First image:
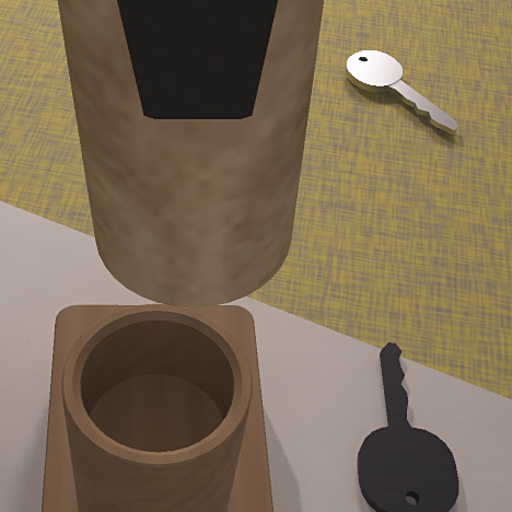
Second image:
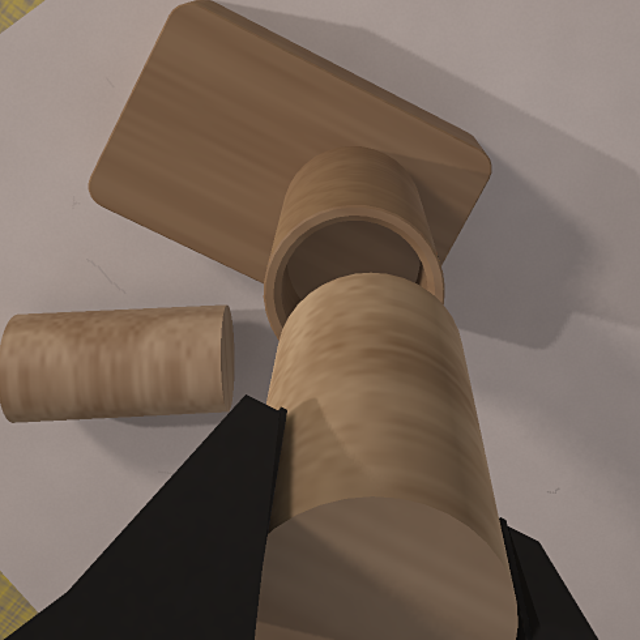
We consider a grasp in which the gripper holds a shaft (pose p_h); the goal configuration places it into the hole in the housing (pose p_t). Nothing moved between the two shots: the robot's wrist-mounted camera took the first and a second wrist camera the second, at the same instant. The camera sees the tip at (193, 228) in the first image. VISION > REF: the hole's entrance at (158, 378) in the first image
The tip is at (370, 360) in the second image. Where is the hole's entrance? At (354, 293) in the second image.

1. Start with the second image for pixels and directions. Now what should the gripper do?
Swing the shaft's rear end 3° towards the camera, pivoting on its tip. Shift the shaft 2 mm left and 4 mm away from the camera. Then slide it straight in.
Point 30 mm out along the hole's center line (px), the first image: (161, 275)
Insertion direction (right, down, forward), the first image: [-0.07, 0.59, 0.80]
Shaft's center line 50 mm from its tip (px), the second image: (371, 583)
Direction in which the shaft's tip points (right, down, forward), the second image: [-0.03, -0.24, 0.97]
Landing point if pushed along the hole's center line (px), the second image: (365, 274)
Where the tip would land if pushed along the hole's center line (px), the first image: (181, 378)
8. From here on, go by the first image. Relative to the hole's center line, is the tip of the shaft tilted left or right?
Right
